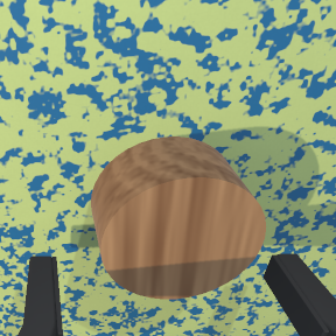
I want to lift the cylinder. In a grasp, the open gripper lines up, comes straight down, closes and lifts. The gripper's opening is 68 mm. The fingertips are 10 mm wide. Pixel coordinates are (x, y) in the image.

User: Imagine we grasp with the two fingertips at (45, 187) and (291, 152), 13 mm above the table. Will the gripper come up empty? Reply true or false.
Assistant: true
